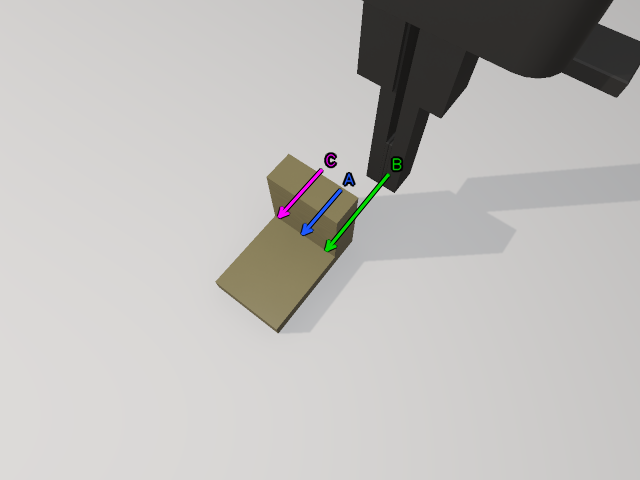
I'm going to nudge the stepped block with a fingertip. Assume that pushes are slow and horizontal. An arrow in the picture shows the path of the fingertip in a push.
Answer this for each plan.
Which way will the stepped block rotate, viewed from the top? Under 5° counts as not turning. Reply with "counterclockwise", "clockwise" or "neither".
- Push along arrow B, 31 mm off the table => clockwise
